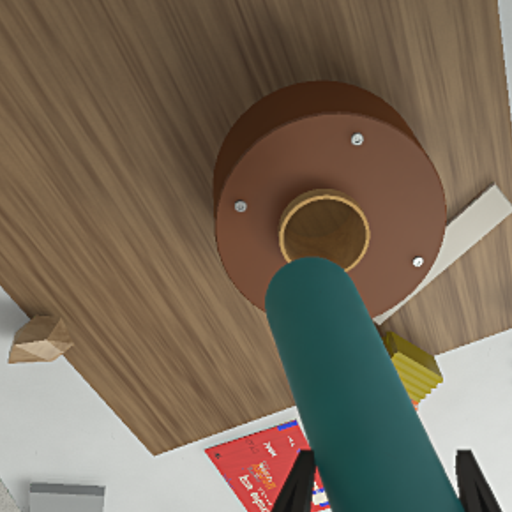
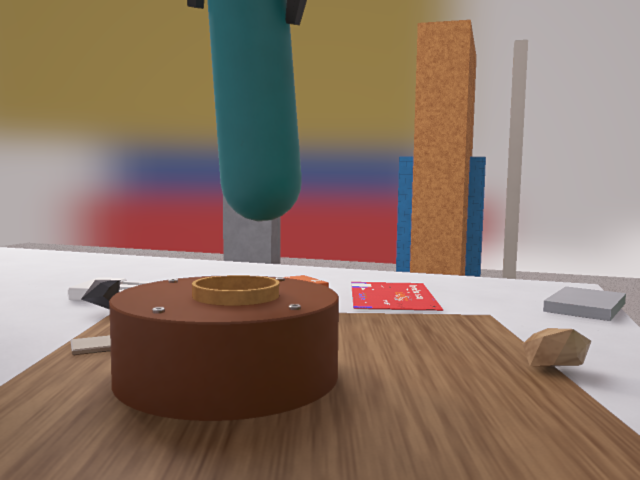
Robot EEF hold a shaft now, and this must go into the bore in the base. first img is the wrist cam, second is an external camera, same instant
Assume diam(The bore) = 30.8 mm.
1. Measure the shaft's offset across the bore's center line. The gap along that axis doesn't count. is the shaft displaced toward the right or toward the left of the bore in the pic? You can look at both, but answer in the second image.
toward the right
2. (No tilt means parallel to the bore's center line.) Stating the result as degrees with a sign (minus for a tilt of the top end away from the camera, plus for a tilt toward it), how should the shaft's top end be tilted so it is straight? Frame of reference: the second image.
+8°
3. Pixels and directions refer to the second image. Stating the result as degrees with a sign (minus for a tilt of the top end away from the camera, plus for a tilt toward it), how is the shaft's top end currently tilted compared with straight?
-8°
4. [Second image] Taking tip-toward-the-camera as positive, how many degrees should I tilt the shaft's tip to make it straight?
-8 degrees
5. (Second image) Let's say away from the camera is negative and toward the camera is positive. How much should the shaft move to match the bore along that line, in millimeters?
-5.2 mm
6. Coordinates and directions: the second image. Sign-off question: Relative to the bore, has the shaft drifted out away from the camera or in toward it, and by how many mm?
In toward the camera, 5.2 mm
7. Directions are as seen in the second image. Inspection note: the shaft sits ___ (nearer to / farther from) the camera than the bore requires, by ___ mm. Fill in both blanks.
Nearer to, 5.2 mm
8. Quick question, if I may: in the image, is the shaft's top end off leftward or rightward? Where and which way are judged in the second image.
It is off 4° leftward.
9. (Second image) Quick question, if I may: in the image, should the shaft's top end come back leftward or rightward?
It should come back 4° rightward.
